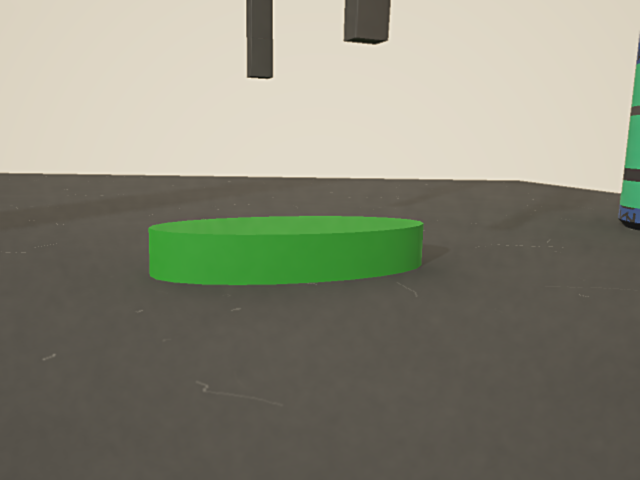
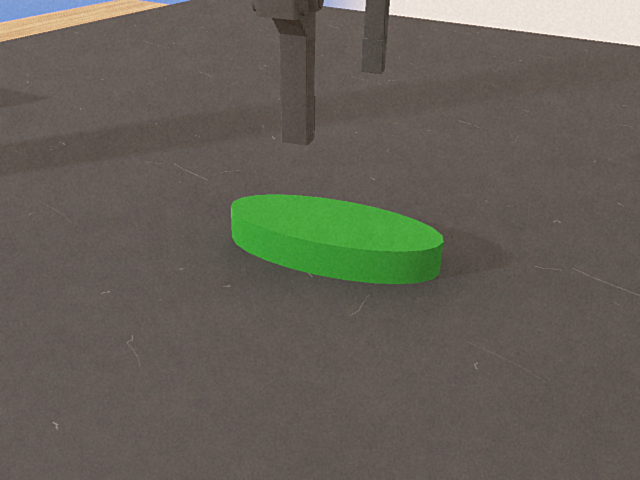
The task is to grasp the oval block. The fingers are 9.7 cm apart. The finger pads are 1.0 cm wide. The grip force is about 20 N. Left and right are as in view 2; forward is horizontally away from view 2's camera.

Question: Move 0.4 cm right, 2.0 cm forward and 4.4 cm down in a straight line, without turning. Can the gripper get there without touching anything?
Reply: Yes
